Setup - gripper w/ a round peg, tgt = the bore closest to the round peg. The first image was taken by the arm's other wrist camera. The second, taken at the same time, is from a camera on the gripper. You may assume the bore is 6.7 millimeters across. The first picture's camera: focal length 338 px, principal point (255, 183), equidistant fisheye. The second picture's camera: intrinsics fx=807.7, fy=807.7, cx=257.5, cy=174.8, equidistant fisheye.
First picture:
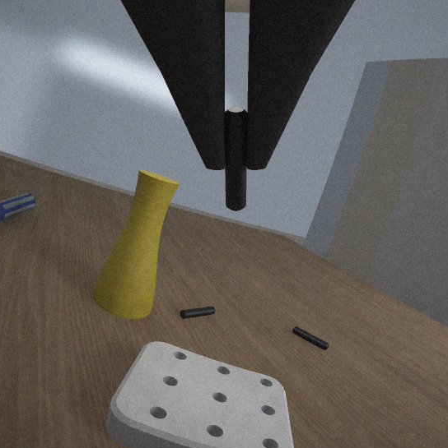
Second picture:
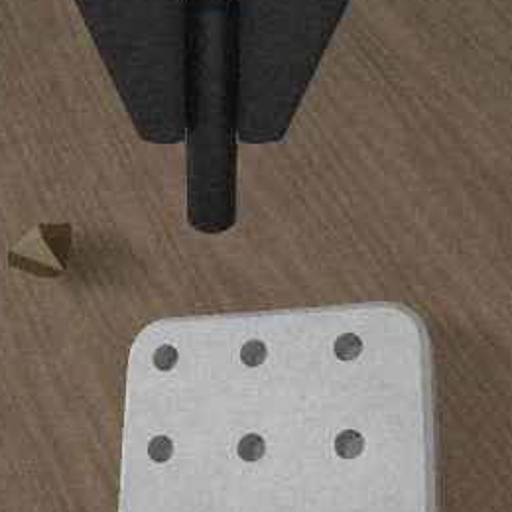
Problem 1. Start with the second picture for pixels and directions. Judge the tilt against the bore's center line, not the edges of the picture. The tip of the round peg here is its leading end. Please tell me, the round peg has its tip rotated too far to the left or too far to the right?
Too far to the left.
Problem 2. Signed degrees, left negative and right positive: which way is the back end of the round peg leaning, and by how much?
+16°
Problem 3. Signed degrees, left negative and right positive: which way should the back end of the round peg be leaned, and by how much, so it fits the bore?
-16°
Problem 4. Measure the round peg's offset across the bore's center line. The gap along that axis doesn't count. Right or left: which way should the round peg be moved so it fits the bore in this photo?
right
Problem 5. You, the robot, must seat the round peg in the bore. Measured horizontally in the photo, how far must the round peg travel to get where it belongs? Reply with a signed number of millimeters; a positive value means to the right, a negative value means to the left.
+1.9 mm
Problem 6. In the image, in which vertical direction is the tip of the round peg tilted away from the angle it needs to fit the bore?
Down
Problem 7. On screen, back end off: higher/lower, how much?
Higher, 30°
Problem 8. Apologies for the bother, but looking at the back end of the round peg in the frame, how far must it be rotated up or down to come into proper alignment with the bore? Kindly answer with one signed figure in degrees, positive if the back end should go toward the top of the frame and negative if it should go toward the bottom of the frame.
-30°
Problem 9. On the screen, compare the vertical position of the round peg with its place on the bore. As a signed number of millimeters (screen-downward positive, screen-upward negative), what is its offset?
+5.4 mm
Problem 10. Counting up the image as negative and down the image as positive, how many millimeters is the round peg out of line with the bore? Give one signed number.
+5.4 mm
